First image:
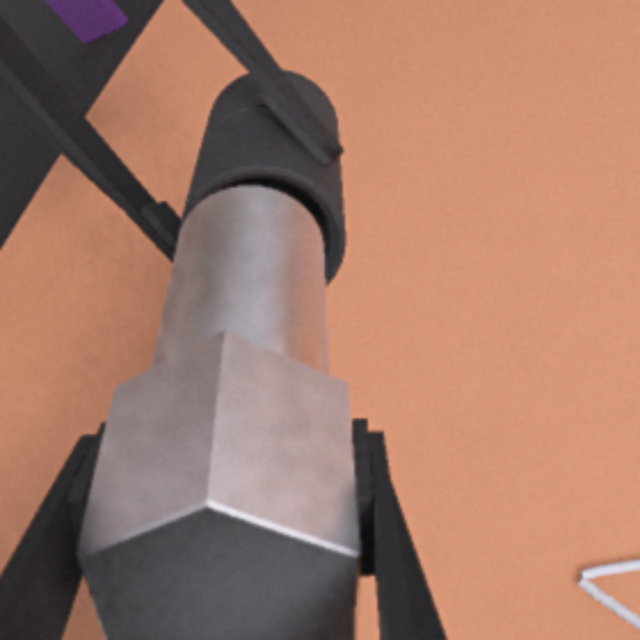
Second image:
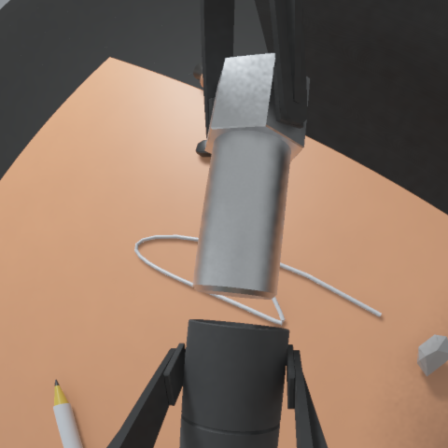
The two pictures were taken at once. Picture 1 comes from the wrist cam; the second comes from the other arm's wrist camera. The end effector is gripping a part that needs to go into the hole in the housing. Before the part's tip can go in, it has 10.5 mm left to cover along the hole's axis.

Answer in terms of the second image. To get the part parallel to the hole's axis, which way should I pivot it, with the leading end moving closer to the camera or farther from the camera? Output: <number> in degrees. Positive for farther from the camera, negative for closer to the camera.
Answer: 1
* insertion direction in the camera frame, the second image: [-0.10, 0.99, -0.09]
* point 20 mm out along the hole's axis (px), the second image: x=244, y=271
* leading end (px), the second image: x=234, y=295
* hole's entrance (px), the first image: x=261, y=243
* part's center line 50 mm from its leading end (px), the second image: x=249, y=165
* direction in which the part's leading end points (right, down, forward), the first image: [-0.04, -0.52, 0.86]
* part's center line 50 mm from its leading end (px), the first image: x=238, y=402
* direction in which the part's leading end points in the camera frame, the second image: [-0.10, 0.99, -0.11]
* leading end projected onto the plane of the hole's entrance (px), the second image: x=231, y=324
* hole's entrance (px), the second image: x=239, y=324
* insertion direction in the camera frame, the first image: [-0.03, -0.51, 0.86]

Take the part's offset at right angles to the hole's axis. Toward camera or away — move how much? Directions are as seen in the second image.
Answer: 5 mm away from the camera.
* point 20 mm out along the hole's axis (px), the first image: x=257, y=291
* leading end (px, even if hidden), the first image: x=251, y=246
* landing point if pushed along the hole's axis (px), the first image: x=253, y=223
